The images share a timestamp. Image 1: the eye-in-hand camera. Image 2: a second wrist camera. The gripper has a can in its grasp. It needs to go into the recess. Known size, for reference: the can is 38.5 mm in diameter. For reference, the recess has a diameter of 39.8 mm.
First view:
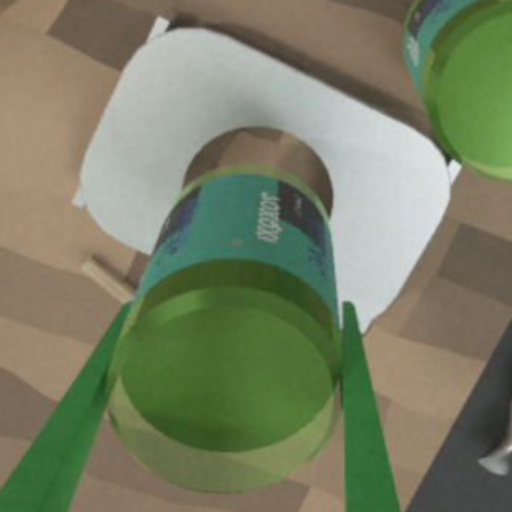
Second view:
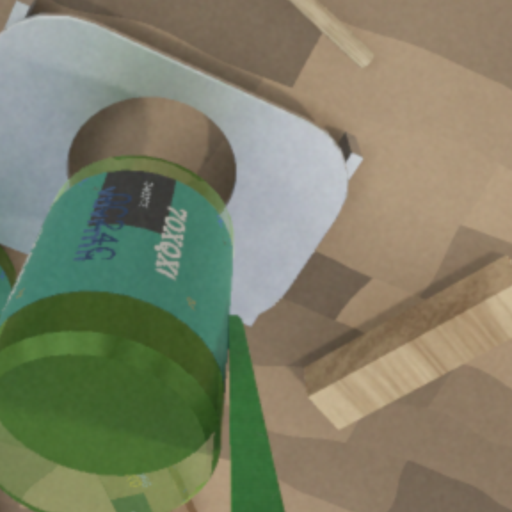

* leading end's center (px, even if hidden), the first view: [248, 236]
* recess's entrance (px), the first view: [257, 197]
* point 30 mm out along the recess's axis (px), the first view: [241, 266]
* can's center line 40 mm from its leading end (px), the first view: [230, 366]
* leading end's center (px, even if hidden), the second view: [142, 229]
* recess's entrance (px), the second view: [151, 172]
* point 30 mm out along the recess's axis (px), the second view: [136, 262]
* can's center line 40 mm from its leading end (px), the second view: [100, 398]
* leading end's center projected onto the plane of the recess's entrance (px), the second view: [151, 174]
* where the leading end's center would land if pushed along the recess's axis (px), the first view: [257, 195]
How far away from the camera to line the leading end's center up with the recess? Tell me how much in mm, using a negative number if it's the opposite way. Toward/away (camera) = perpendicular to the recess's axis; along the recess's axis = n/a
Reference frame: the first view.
1
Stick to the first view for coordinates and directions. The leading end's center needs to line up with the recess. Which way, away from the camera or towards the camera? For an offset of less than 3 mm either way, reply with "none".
none
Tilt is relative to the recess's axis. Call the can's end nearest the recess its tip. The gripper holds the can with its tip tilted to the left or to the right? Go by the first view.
The tip is tilted to the left.
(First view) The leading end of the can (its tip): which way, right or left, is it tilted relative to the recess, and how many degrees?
Left, 3°
